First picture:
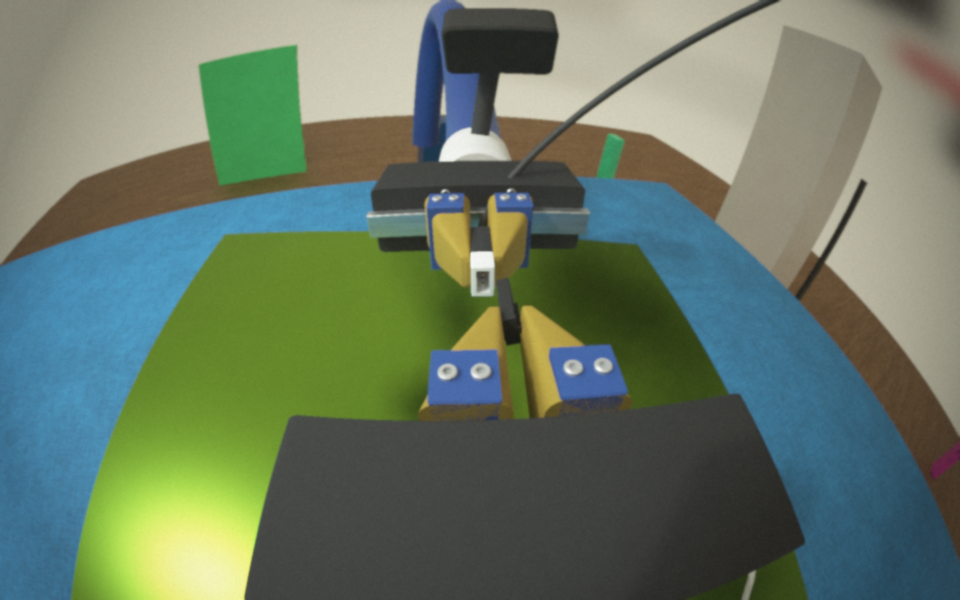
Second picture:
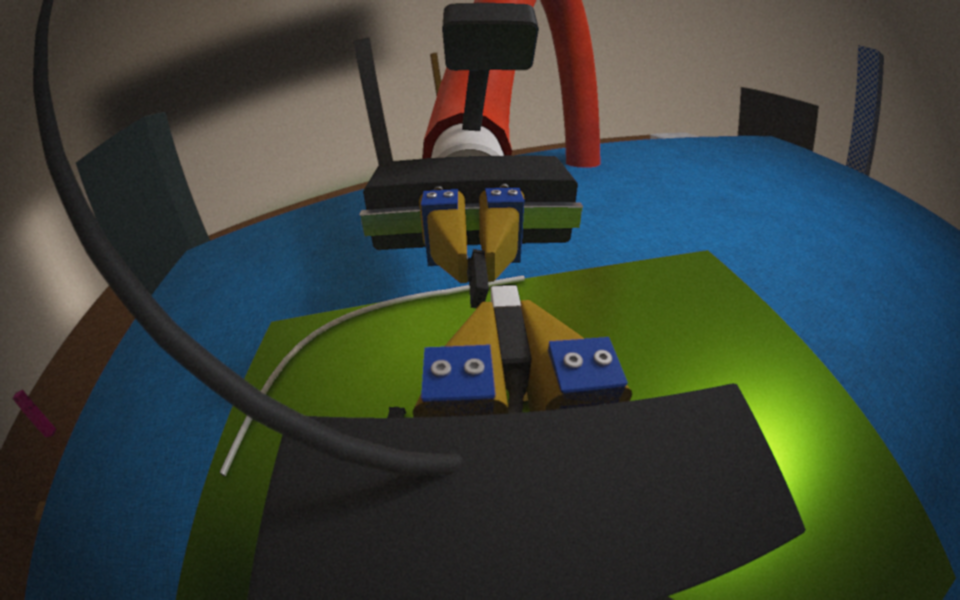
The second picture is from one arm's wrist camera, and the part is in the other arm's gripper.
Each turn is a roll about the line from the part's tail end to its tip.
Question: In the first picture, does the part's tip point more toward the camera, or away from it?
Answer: Away
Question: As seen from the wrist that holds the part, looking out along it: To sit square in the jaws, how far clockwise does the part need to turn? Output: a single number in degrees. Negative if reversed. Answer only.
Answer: 14
